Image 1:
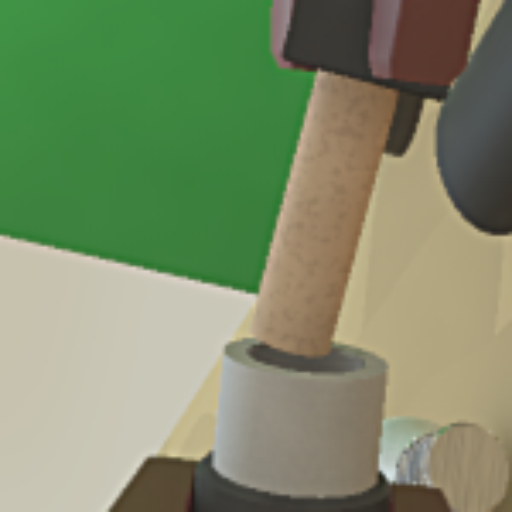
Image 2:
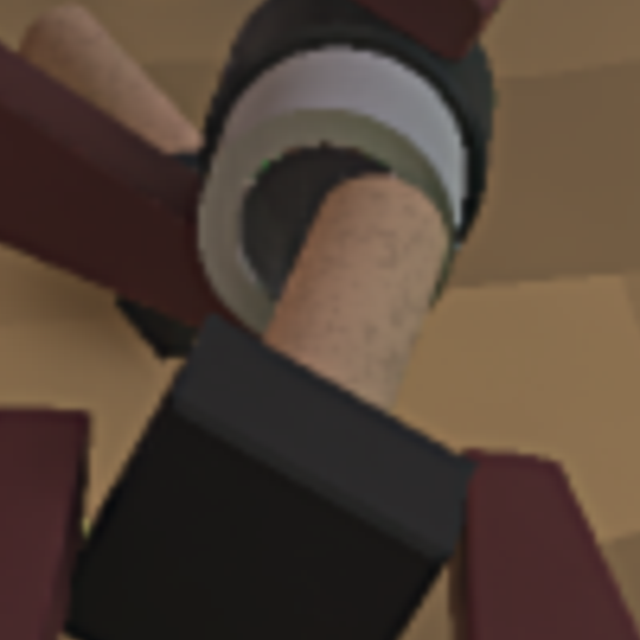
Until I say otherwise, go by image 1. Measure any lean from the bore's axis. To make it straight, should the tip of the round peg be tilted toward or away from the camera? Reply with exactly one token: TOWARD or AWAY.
TOWARD
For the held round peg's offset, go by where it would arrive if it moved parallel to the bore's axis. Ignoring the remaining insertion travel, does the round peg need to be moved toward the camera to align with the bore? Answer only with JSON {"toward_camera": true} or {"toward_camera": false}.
{"toward_camera": true}
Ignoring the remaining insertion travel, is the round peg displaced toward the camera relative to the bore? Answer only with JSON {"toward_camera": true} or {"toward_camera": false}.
{"toward_camera": false}
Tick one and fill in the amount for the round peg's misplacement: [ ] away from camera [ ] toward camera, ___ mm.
Away from camera, 3 mm
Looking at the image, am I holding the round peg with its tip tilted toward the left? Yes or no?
Yes
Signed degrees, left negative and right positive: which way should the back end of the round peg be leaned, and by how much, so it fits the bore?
-9°
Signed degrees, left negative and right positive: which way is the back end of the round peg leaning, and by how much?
+9°
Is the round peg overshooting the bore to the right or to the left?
left
